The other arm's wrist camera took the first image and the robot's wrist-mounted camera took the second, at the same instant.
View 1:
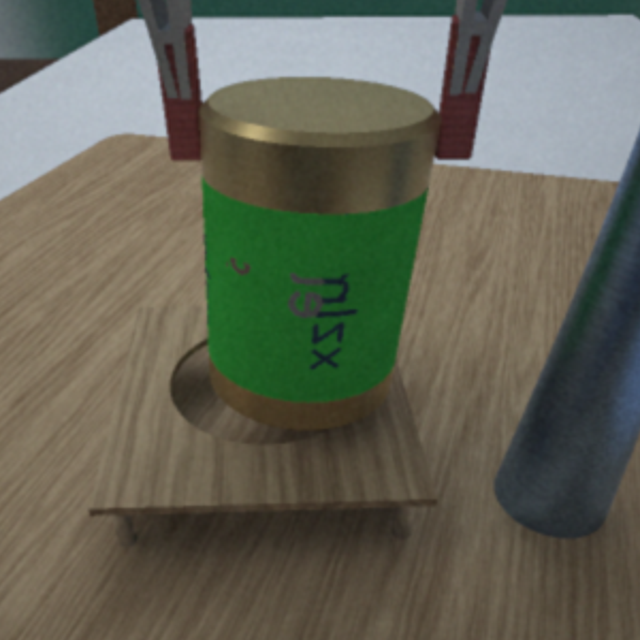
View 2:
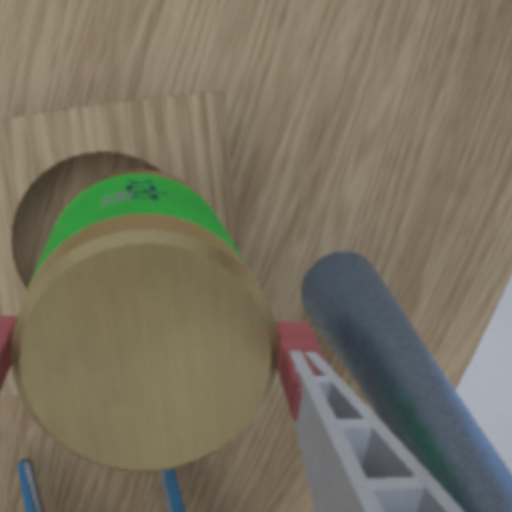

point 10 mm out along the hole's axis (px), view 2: (101, 255)
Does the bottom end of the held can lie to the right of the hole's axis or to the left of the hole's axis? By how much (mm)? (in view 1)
right, 10.2 mm
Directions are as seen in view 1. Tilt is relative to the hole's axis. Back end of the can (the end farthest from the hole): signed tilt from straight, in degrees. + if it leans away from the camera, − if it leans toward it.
2°
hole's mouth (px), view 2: (103, 244)
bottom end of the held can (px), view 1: (299, 375)
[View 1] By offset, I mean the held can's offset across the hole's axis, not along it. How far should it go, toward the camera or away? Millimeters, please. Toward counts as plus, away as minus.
-3.1 mm
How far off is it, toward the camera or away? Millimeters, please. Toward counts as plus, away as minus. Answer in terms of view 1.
+3.1 mm
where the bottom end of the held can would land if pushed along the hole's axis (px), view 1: (299, 383)
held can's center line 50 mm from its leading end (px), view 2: (142, 318)
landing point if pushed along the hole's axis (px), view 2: (137, 251)
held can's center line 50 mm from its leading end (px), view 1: (311, 210)
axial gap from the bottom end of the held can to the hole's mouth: 3.0 mm
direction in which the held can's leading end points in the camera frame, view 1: [-0.02, 0.78, 0.63]
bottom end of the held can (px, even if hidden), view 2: (137, 254)
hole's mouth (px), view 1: (265, 377)
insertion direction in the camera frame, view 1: [0.04, 0.76, 0.65]
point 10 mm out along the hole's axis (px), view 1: (264, 350)
